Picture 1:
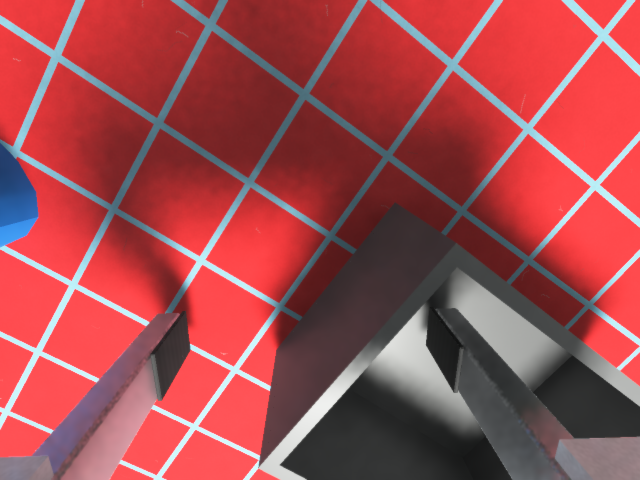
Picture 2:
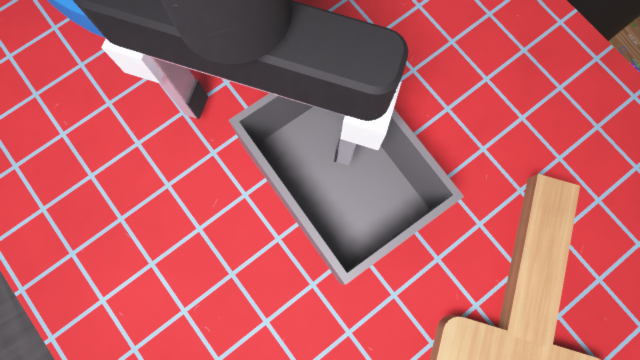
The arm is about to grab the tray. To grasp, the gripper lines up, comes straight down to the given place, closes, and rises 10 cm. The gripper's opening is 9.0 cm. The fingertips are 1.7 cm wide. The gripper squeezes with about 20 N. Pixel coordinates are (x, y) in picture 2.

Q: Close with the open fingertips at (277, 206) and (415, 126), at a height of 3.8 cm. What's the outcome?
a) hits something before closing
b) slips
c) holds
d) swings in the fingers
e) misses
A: c
